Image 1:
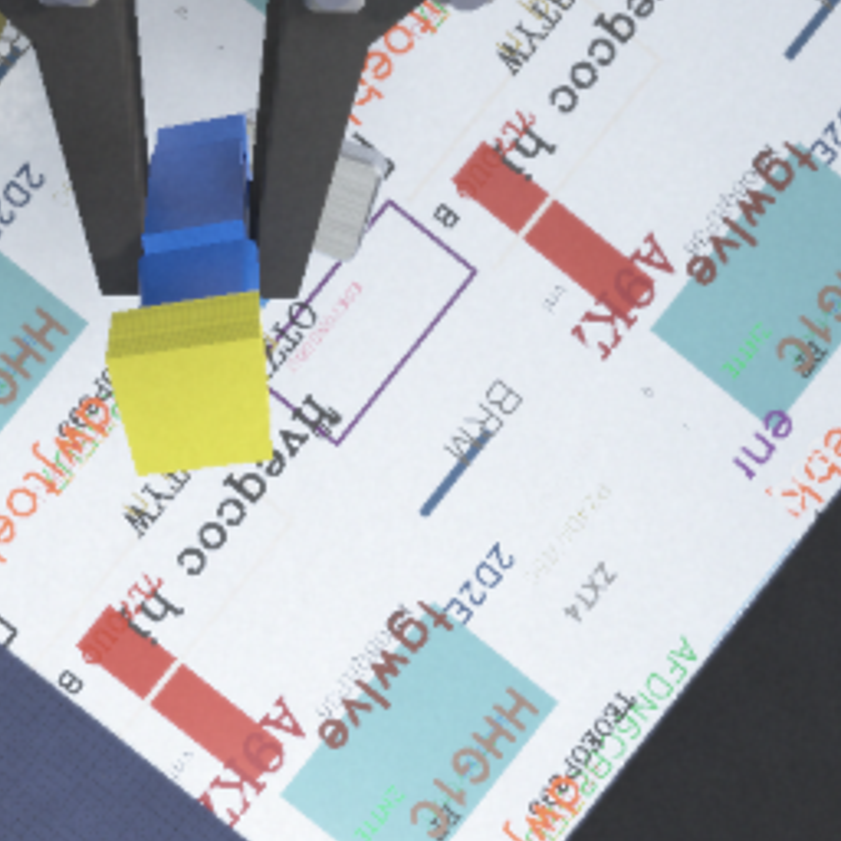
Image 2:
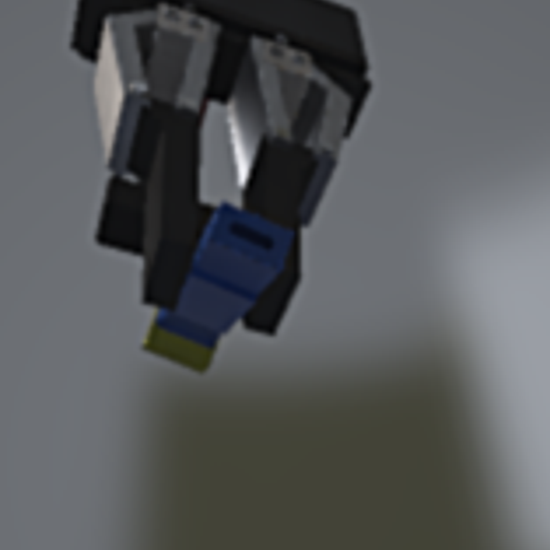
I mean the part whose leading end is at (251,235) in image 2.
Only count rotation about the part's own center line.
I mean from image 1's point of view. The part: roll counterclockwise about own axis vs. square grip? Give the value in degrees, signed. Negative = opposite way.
10
